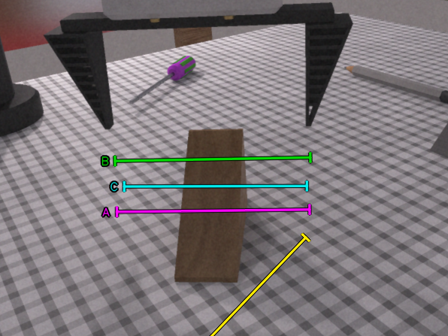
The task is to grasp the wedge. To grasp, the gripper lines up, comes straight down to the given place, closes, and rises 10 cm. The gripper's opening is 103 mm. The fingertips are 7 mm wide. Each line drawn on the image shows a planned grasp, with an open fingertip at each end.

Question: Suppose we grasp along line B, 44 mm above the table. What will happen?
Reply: The fingers miss it, and close on air.
